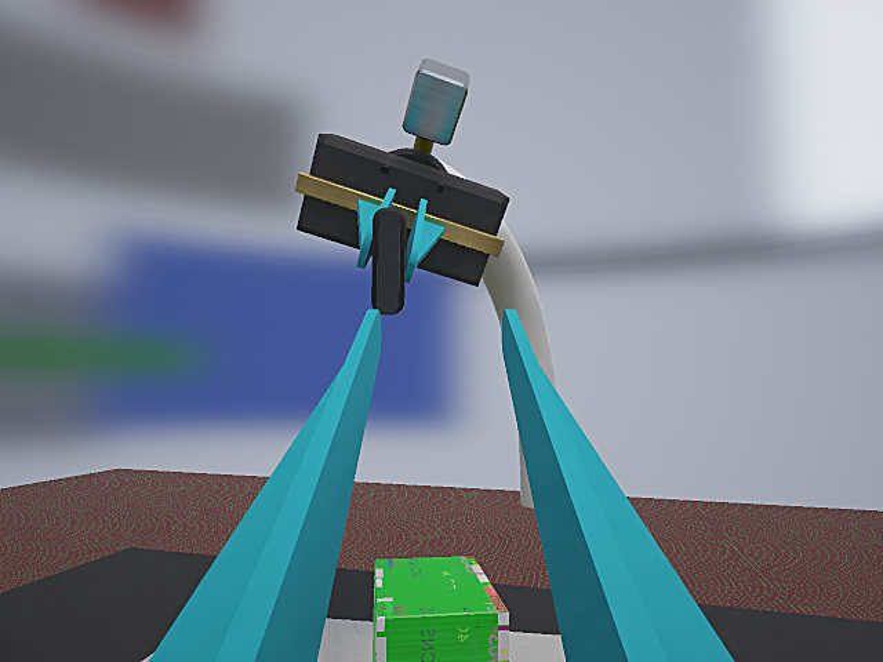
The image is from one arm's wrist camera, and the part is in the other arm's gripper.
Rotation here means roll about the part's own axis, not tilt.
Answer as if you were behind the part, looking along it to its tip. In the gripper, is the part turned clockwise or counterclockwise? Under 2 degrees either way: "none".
clockwise
